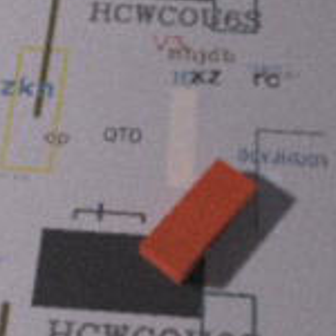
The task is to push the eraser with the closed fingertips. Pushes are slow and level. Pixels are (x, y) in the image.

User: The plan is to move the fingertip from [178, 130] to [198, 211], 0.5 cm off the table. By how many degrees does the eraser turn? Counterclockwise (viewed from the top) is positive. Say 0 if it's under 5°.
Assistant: -20
